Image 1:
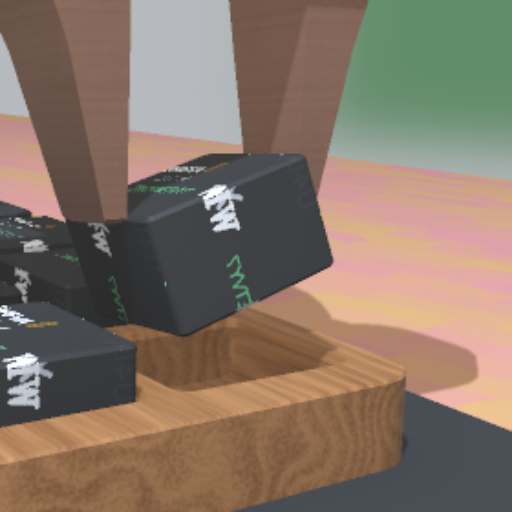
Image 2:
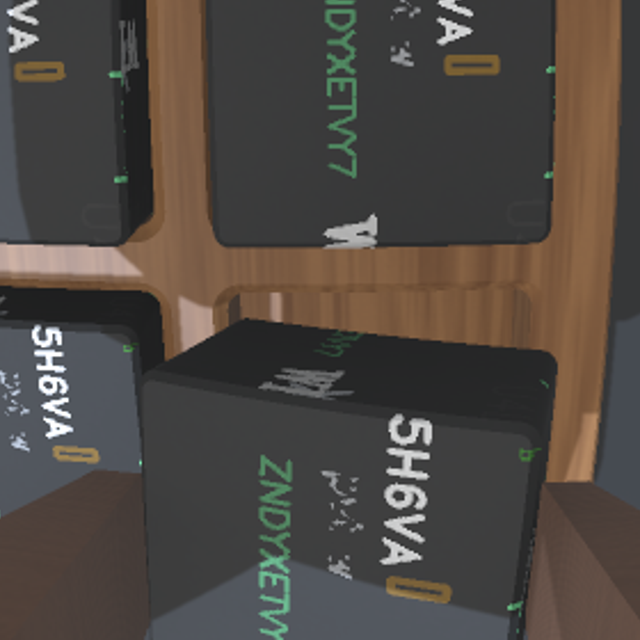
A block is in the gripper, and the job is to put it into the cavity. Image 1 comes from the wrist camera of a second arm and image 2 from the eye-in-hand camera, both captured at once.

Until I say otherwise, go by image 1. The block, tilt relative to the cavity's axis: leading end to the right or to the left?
Right
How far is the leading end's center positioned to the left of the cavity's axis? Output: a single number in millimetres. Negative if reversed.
0.1
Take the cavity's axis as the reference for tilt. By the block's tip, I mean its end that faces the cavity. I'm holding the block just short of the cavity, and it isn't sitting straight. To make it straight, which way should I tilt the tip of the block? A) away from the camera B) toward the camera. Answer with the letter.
B
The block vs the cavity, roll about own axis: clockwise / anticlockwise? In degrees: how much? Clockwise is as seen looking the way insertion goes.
Clockwise, 1.9°
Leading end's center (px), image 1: [213, 291]
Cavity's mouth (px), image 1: [211, 350]
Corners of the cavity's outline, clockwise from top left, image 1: [84, 340], [233, 318], [342, 360], [183, 389]
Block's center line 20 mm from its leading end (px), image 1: [186, 199]
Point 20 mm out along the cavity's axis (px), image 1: [214, 256]
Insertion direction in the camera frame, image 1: [-0.04, 0.98, 0.18]
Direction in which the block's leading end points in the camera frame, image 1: [0.26, 0.93, 0.25]
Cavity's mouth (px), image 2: [380, 433]
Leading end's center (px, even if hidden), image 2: [382, 484]
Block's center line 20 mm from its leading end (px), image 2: [330, 565]
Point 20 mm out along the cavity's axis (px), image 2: [386, 517]
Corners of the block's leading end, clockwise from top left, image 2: [242, 321], [551, 355], [518, 629], [240, 580]
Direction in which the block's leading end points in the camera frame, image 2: [0.30, 0.00, 0.95]
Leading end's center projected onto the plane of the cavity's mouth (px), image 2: [379, 433]
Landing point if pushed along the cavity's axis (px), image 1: [211, 350]
